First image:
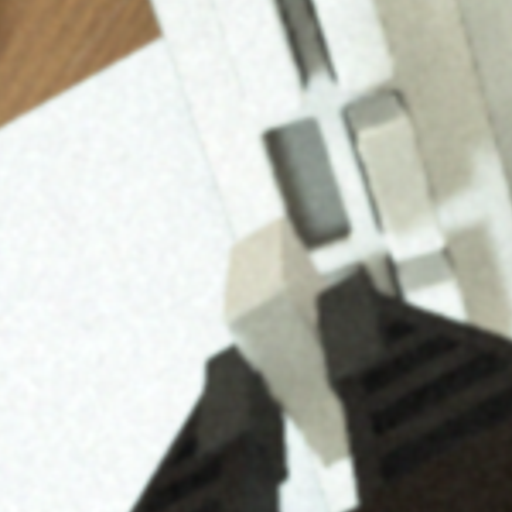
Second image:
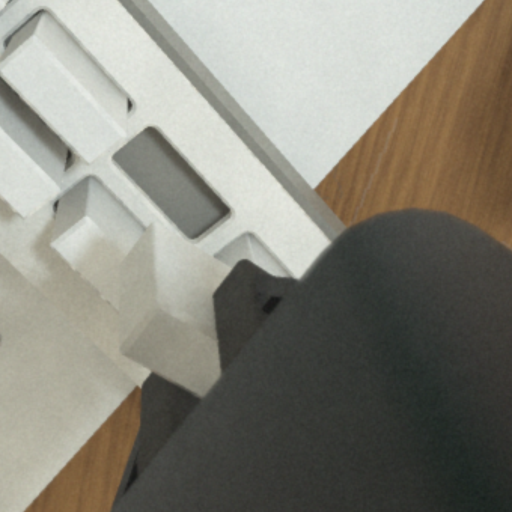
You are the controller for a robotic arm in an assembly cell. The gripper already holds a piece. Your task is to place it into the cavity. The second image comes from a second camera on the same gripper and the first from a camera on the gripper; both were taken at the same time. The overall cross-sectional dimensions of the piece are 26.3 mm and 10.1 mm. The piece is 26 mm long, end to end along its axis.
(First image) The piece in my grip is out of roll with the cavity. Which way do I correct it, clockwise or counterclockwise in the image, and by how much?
Clockwise, by 15°.
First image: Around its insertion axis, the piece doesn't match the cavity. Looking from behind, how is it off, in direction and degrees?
Counter-clockwise by 15°
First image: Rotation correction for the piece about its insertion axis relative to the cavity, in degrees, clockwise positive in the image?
+15
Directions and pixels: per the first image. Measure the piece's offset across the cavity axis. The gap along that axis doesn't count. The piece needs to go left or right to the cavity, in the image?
Right
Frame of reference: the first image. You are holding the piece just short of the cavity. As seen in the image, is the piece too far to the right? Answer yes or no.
No
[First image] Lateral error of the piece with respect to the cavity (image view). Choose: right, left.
Left
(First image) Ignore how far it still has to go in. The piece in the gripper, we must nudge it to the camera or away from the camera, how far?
To the camera, 1.8 mm.
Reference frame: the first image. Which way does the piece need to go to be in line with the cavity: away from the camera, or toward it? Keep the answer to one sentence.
It needs to go toward the camera.
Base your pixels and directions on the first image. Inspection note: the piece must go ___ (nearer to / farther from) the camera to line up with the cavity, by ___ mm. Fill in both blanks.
Nearer to, 1.8 mm
